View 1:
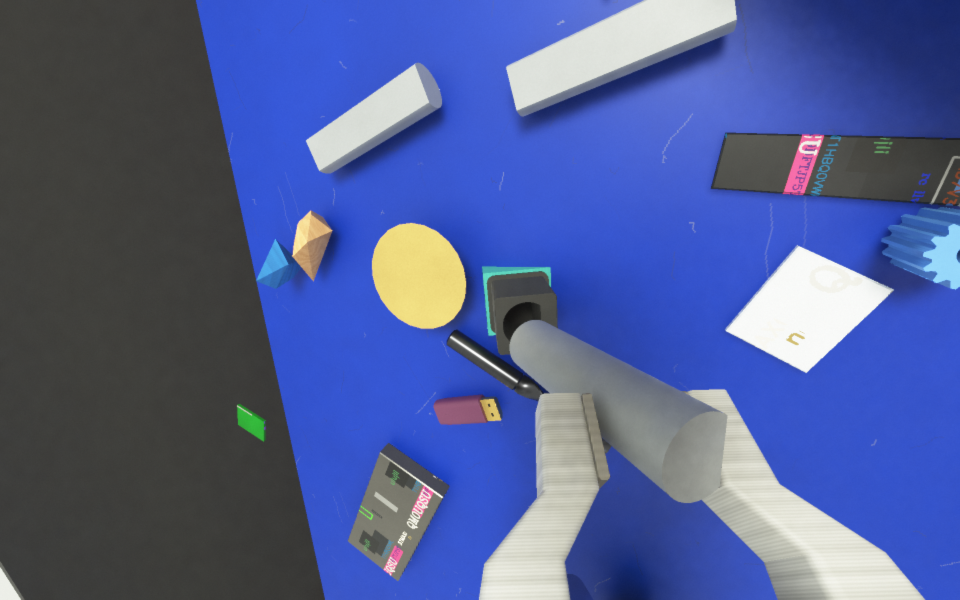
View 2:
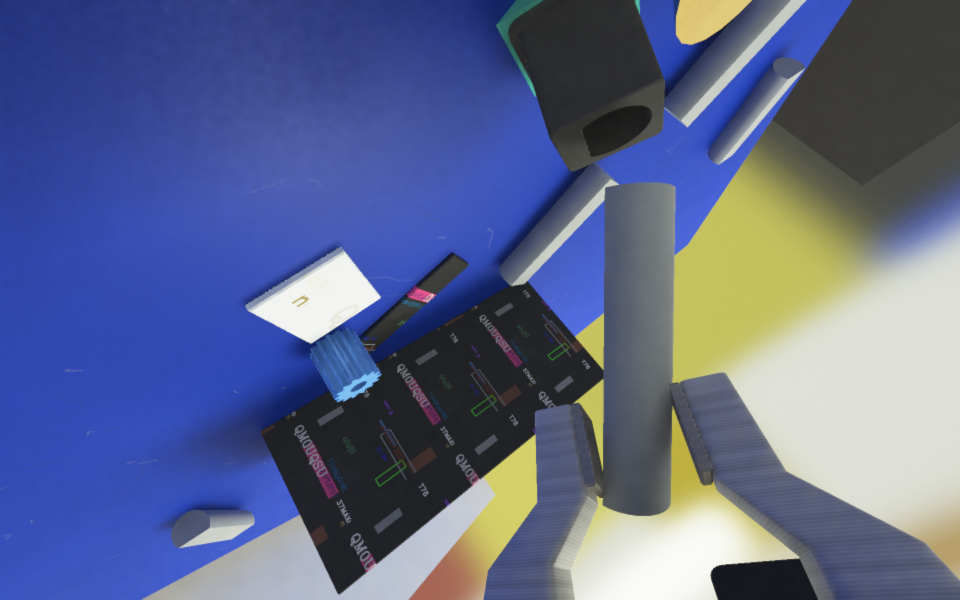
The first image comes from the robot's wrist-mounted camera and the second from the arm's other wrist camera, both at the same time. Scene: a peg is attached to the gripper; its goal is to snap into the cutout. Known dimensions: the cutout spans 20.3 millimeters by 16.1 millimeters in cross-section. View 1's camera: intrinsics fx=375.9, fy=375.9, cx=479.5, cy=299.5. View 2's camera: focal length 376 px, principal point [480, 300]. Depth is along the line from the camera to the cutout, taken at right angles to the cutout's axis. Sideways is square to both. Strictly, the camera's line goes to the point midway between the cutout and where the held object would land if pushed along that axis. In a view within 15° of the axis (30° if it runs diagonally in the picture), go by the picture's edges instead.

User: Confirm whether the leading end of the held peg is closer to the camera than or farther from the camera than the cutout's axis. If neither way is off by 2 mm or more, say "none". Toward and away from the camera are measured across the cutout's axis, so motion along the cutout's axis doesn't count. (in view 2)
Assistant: none
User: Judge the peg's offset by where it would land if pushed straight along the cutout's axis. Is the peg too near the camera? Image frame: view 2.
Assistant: Yes
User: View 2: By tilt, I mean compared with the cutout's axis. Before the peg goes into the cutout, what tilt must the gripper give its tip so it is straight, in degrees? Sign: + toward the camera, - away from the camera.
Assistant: -4°
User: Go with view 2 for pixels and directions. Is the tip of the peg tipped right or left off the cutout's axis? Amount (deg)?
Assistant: right, 18°
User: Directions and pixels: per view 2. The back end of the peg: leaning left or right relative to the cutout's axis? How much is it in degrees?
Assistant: left, 18°
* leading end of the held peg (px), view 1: [533, 344]
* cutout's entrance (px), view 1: [527, 325]
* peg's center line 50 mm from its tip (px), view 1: [621, 403]
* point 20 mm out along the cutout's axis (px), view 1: [534, 345]
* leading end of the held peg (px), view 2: [630, 193]
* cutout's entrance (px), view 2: [609, 134]
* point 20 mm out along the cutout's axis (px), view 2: [634, 207]
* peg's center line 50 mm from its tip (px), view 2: [628, 398]
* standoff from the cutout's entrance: 16.7 mm
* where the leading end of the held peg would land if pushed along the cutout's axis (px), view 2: [608, 131]
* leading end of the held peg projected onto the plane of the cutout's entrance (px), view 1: [527, 328]
